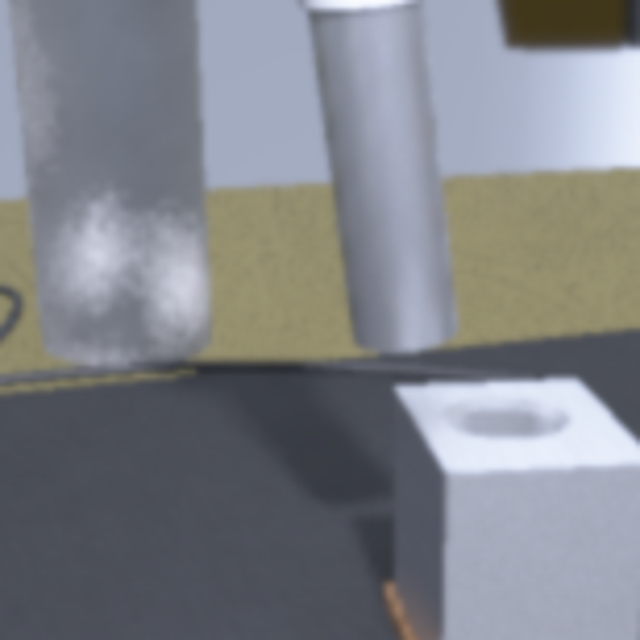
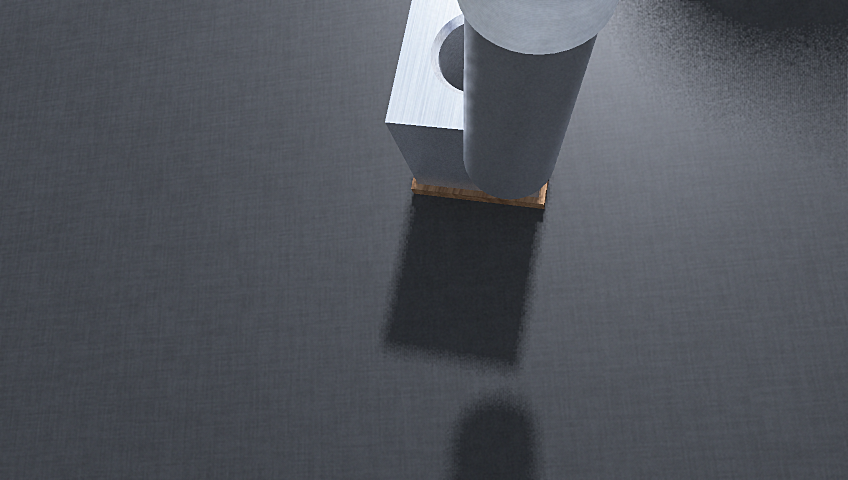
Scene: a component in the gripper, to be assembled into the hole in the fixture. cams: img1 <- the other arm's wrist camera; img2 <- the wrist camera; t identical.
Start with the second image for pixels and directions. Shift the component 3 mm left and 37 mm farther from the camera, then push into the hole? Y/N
No. Tilt the component's top 7.6° left, pivoting on its tip. Then make that move, and guide it straight in.
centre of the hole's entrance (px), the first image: [504, 417]
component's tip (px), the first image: [405, 334]
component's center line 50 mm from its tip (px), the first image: [377, 104]
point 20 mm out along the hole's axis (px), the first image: [508, 324]
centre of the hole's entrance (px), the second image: [478, 52]
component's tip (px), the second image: [509, 156]
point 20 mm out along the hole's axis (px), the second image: [469, 10]
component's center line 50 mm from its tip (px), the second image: [526, 51]
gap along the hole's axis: 9 mm
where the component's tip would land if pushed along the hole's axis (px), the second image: [511, 169]
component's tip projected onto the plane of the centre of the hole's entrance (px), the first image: [405, 372]
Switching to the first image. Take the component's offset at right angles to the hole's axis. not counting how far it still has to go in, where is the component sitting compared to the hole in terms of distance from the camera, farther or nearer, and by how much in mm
farther, 30 mm
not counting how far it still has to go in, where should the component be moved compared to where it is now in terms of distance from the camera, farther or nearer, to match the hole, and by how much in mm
nearer, 30 mm
